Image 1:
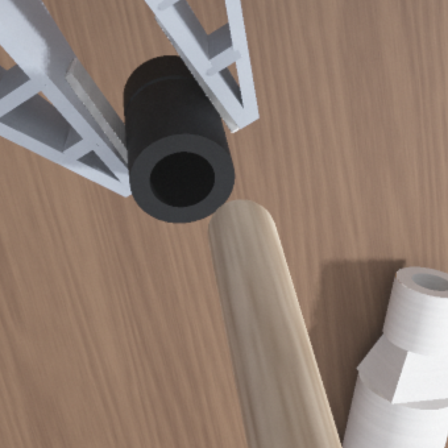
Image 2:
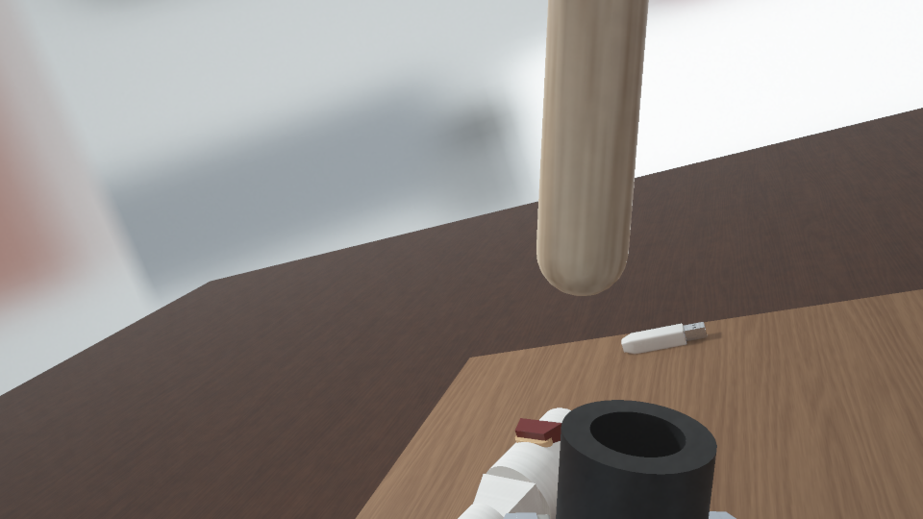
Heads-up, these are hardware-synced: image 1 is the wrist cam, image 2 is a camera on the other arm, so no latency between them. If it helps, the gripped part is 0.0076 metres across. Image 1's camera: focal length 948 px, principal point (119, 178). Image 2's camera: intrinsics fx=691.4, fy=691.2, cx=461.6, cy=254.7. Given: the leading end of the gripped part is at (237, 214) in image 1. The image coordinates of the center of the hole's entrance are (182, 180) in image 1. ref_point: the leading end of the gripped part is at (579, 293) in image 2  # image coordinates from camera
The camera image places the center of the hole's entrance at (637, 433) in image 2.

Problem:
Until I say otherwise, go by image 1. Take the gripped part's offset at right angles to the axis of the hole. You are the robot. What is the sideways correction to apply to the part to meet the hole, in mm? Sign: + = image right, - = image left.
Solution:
-5.6 mm

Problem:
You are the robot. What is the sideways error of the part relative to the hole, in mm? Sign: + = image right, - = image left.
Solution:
+5.6 mm

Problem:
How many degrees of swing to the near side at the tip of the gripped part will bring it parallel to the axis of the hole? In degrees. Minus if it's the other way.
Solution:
0

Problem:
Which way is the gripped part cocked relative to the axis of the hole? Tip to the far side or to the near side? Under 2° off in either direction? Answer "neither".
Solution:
neither

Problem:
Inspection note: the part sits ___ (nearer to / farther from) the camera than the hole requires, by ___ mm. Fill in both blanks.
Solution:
Nearer to, 2.3 mm

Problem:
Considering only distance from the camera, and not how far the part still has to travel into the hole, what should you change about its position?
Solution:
Move it farther from the camera
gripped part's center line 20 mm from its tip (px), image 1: (265, 332)
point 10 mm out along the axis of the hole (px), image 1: (189, 225)
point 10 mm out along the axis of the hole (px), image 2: (646, 327)
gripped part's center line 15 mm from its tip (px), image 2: (590, 112)
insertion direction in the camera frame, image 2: [-0.02, 0.97, 0.24]
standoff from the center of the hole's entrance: 13.0 mm
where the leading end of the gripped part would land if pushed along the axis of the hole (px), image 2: (570, 433)
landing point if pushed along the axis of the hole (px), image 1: (222, 156)

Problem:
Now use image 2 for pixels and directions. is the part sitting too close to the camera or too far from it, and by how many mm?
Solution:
too close to the camera, 1.6 mm

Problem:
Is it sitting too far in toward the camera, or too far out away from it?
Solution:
Too far in toward the camera
